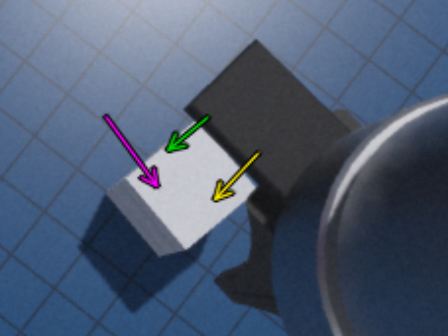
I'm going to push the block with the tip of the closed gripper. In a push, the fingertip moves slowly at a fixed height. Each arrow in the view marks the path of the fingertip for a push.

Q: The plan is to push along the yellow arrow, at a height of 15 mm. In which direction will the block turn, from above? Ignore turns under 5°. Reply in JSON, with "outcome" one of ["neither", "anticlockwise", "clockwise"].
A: {"outcome": "clockwise"}
